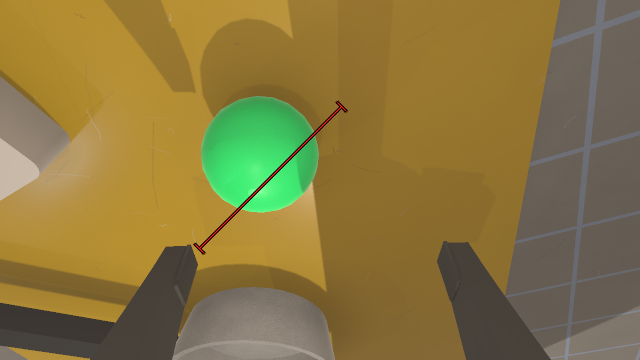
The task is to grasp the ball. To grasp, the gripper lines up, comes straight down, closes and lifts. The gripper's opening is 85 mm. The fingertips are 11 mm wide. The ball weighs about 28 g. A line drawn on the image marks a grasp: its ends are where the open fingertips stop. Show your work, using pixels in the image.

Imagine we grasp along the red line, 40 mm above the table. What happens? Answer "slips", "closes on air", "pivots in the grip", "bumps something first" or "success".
Open fingertips: (199, 248) and (341, 106)
Way in: clear.
The fingers overlap it by 4 mm from their tips.
They meet a corner or a slope.
That's too steep for friction to hold.
Answer: slips
